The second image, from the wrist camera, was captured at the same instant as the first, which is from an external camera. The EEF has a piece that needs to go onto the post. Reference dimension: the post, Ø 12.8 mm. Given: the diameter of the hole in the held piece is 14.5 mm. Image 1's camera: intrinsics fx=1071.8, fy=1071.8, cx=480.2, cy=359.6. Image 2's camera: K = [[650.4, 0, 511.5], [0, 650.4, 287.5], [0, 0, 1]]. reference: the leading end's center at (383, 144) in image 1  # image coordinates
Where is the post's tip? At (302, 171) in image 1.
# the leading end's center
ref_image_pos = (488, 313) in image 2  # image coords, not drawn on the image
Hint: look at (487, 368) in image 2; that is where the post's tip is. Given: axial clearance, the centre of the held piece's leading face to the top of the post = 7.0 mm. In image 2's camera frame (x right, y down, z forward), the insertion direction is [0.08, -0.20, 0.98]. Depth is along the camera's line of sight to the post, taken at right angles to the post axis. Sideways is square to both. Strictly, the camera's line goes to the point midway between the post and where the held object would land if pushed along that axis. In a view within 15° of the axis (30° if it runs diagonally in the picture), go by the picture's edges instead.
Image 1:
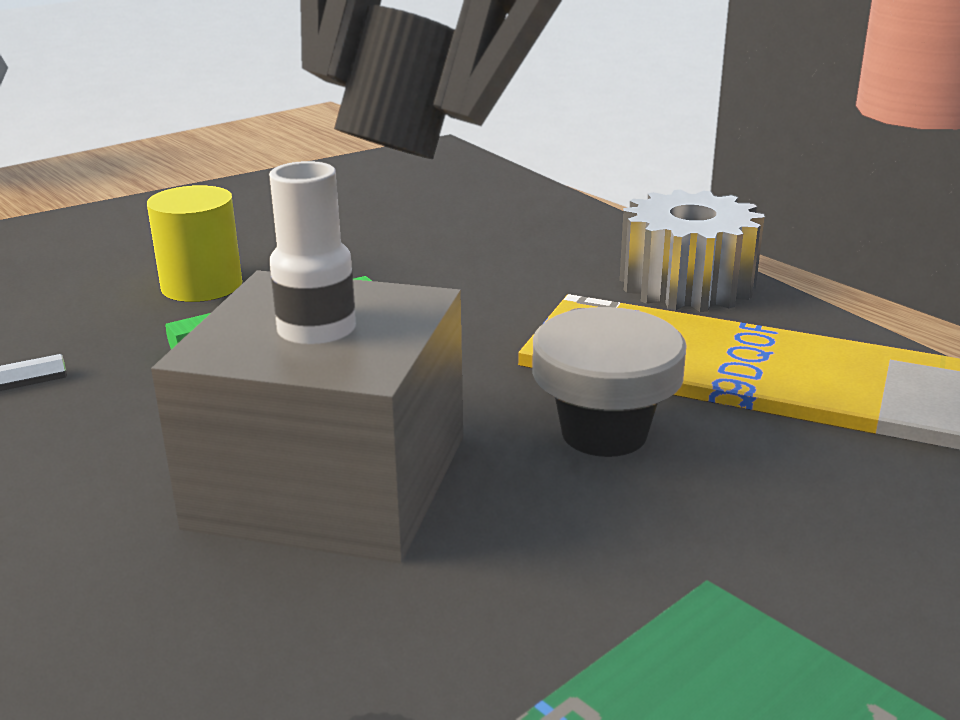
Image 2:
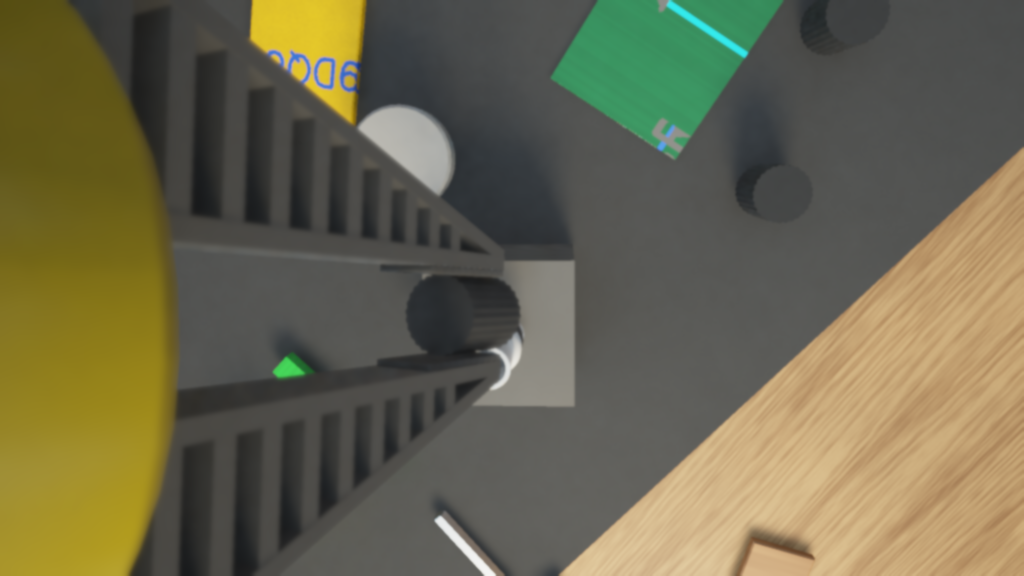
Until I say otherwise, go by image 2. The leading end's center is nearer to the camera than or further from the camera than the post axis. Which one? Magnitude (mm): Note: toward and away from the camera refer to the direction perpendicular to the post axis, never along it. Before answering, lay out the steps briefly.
Image 2: leading end at (488, 313), post at (487, 368)
Image 1: leading end at (383, 144), post at (302, 171)
Let g be the gap along the axis, d the offset away from image 2's camera, and s the offset to the right in image 2
s ≈ -5.4 mm
In image 2 it looks -13.7 mm out along the axis: 0.34 g + 0.94 d + 0.04 s = -13.7
In image 1 it looks 4.0 mm out along the axis: 0.95 g + 0.22 d - 0.21 s = 4.0
Solving: g = 6.9 mm, d = -16.8 mm
Final answer: Nearer, 16.8 mm
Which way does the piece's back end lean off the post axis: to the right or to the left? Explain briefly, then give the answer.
Leading end at (488, 313)
20 mm back along its center line: (445, 314)
If it were straight, that would be at (478, 333)
The difference has a component of 37.8 px to the left
At about 4.24 px/mm, that's 37.8 / 4.24 = 8.9 mm
Its back end leans asin(8.9 / 20) = 26° that way, so its leading end points to the right
Final answer: Left
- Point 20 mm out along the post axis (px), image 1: (293, 68)
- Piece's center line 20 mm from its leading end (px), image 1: (413, 39)
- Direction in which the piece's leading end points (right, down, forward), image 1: [-0.28, 0.95, 0.12]
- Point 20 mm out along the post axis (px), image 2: (478, 393)
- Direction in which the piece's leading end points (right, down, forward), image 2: [0.47, 0.02, 0.88]
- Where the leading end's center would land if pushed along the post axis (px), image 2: (491, 306)
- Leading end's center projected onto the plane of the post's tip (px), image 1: (385, 179)
